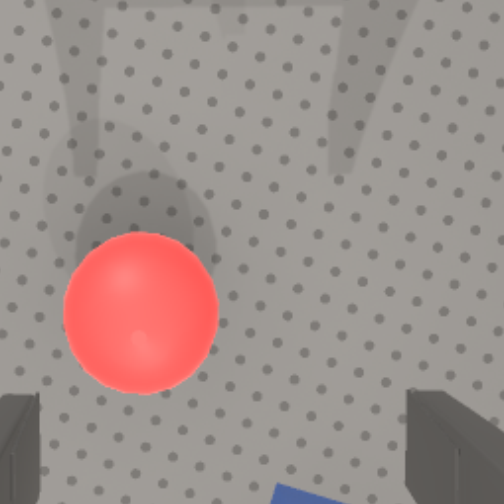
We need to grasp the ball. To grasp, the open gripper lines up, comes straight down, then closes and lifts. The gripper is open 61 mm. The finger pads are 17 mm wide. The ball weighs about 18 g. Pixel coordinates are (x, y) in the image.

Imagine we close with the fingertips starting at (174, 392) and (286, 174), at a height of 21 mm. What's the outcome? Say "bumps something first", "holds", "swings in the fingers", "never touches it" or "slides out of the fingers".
bumps something first
